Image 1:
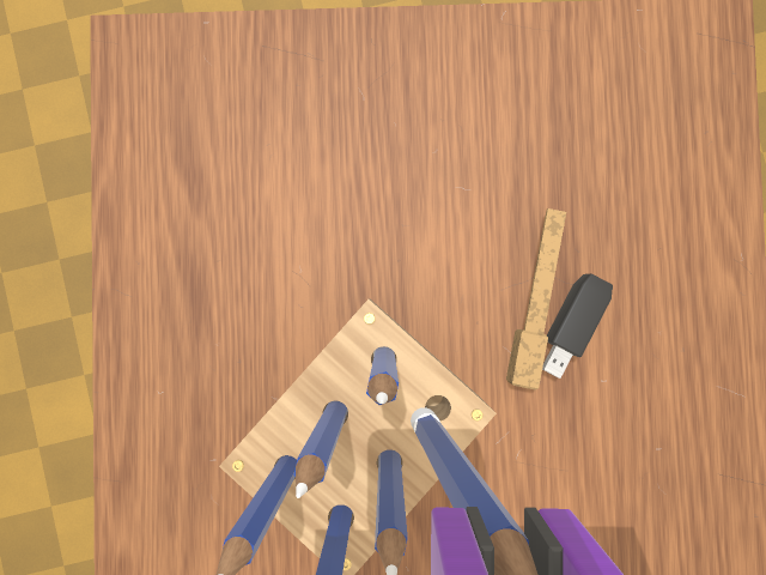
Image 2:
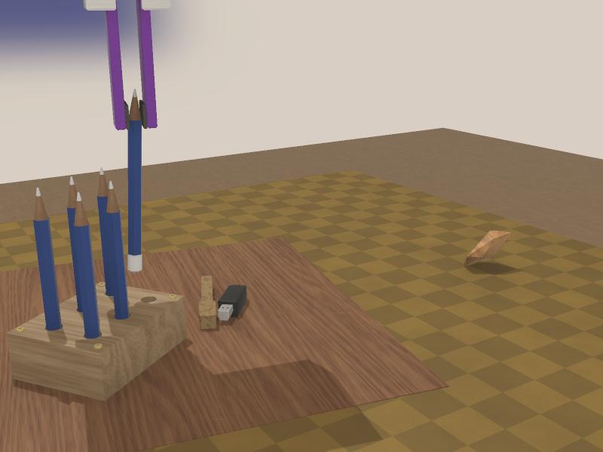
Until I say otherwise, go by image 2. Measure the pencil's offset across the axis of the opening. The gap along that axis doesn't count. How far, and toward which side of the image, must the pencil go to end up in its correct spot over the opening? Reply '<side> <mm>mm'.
right 7.3mm
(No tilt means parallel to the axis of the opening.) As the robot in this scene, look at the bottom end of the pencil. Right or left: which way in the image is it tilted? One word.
left
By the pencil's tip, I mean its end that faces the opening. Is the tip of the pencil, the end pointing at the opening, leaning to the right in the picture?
No
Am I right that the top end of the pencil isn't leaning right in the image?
No
